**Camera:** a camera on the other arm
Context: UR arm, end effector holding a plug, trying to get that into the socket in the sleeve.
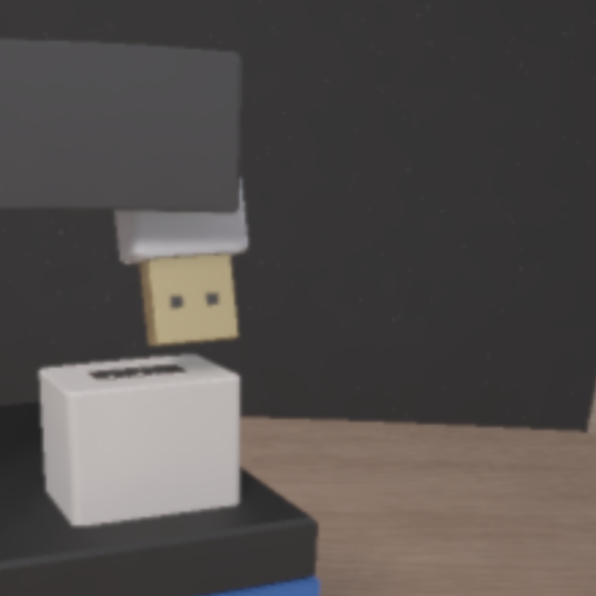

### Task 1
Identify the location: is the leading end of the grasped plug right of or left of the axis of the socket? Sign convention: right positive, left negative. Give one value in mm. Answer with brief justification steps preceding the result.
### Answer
Tip at (193, 341), socket at (137, 372)
Gap along the axis ≈ 5.1 mm
Pushed straight in, it lands at (193, 377)
Its miss has a component of 56.5 px right
Scale that way ≈ 6.96 px/mm
Offset = 56.5 / 6.96 = 8.1 mm
Final answer: 8.1

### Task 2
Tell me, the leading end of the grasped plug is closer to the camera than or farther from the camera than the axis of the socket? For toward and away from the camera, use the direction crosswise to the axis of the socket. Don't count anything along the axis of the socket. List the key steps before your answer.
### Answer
Tip at (193, 341), socket at (137, 372)
Gap along the axis ≈ 5.1 mm
Pushed straight in, it lands at (193, 377)
Its miss has a component of 6.2 px closer to the camera
Scale that way ≈ 1.49 px/mm
Offset = 6.2 / 1.49 = 4.2 mm
Final answer: closer

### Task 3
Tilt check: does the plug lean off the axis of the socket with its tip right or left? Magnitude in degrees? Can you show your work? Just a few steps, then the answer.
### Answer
Tip at (193, 341)
10 mm back along its center line: (185, 271)
If it were straight, that would be at (191, 270)
The difference has a component of 5.6 px left
At about 7.19 px/mm, that's 5.6 / 7.19 = 0.8 mm
Its rear end leans asin(0.8 / 10) = 5° that way, so its tip points right
Final answer: right, 5°

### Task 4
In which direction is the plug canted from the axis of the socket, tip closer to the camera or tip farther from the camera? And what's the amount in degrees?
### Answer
closer, 10°

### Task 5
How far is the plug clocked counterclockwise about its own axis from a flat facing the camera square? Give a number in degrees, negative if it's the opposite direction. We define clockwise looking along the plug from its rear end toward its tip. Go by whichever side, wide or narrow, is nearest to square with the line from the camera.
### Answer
20

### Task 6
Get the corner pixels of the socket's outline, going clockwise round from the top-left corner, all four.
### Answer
(92, 372), (171, 365), (182, 371), (101, 379)
